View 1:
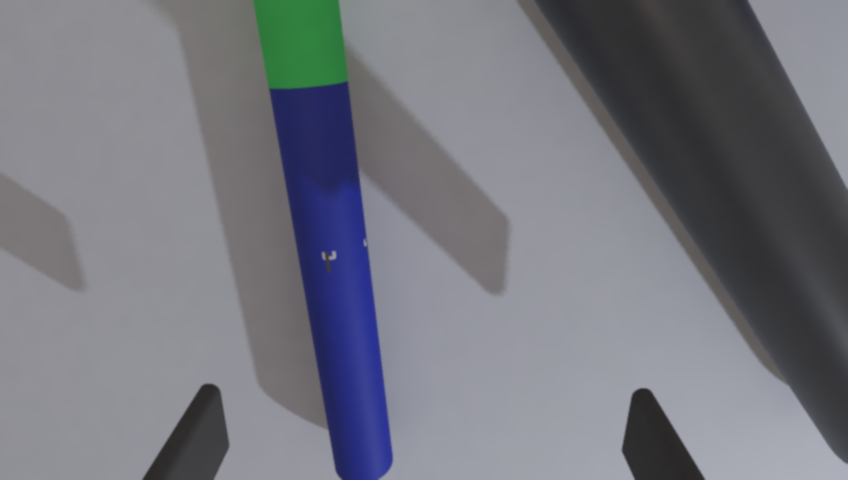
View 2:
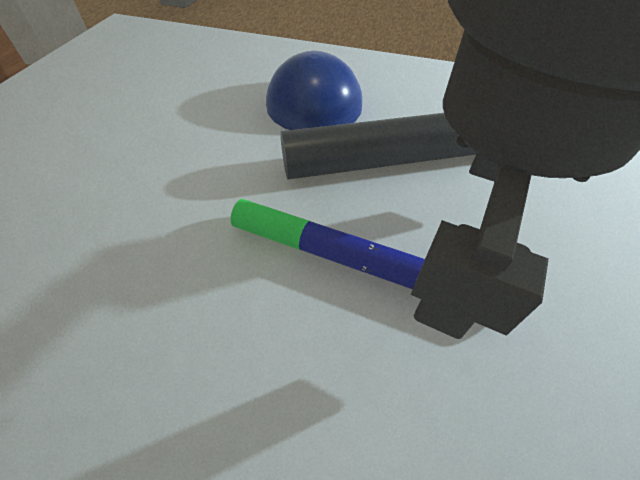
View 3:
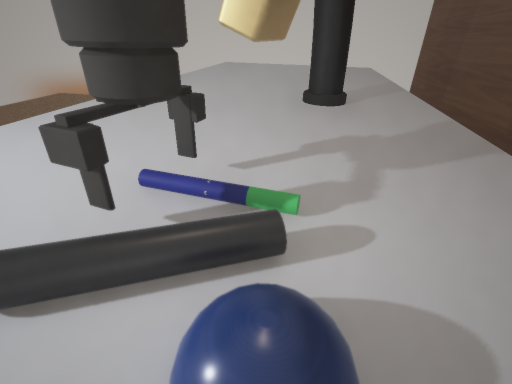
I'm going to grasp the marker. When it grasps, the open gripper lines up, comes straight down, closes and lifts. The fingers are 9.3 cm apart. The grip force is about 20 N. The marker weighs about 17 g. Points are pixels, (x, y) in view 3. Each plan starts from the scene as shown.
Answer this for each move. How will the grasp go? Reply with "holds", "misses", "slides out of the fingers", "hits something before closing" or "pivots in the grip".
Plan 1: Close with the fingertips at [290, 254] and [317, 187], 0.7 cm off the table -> hits something before closing
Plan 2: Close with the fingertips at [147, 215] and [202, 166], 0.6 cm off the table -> holds
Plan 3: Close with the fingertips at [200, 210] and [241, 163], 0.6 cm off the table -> holds
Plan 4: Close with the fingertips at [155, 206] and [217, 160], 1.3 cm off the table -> slides out of the fingers
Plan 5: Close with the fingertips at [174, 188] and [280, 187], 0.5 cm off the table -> hits something before closing
